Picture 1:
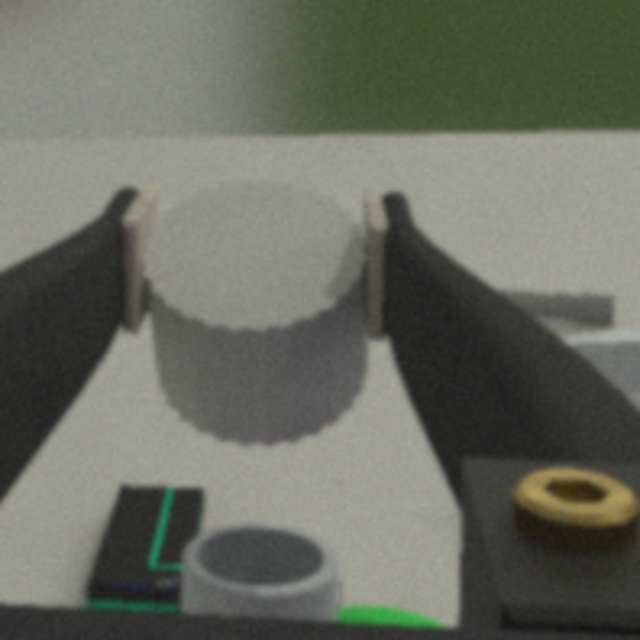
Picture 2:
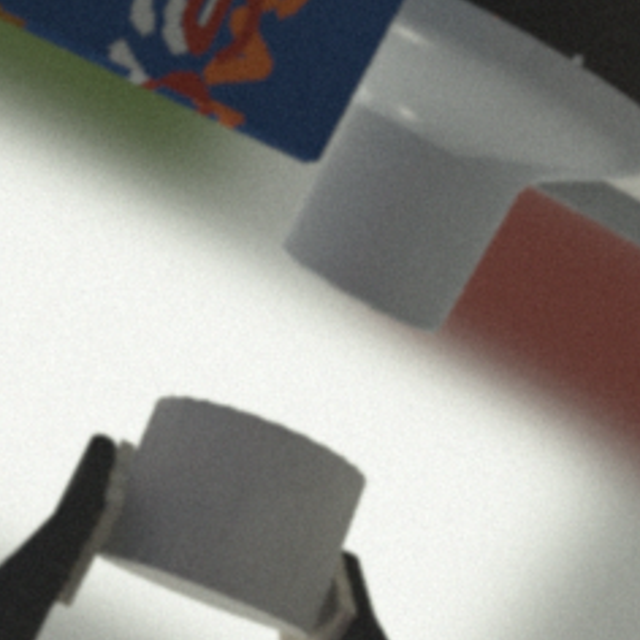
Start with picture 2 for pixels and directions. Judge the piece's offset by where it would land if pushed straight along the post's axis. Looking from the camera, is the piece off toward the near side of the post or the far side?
Far side

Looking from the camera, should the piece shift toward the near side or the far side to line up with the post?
Near side

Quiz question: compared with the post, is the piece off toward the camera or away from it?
Away from it

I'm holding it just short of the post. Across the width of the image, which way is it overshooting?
To the left.

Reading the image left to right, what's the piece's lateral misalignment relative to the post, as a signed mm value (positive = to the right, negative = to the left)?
-1.2 mm

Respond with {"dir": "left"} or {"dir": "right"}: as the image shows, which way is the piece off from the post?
{"dir": "left"}

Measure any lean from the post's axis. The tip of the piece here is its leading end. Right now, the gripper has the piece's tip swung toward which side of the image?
Left

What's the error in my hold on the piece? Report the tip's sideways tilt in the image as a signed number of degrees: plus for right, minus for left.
-7°

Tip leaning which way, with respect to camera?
Away from the camera.
